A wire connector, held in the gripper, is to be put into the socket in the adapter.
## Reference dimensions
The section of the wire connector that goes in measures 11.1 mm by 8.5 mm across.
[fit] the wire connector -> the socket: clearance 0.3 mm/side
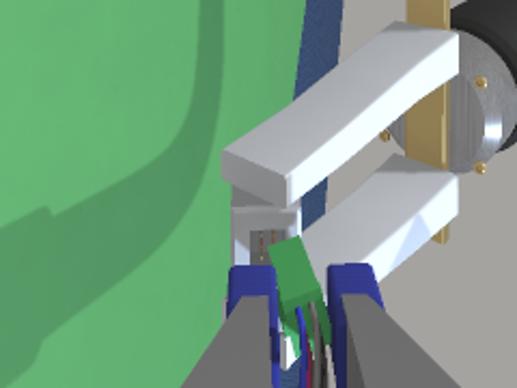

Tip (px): [288, 260]
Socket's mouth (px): [267, 252]
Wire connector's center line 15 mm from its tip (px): [302, 303]
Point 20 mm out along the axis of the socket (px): [269, 313]
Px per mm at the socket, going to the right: 3.9
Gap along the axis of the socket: 3 mm
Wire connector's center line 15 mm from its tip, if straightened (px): [292, 306]
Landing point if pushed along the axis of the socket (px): [287, 251]

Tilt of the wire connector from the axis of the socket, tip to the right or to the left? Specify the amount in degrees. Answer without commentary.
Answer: 9 degrees left

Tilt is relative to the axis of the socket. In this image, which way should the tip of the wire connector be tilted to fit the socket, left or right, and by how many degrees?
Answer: Right, 9 degrees

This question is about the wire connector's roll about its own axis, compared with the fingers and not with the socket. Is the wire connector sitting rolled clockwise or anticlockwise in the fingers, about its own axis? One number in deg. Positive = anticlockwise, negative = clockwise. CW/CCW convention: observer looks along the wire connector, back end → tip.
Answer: +14

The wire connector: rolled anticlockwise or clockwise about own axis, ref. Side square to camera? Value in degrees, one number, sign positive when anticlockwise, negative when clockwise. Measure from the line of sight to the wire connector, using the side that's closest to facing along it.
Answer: -4

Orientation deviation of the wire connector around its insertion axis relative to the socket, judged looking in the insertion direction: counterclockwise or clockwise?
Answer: counterclockwise

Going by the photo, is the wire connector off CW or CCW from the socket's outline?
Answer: It's off 14° CCW.
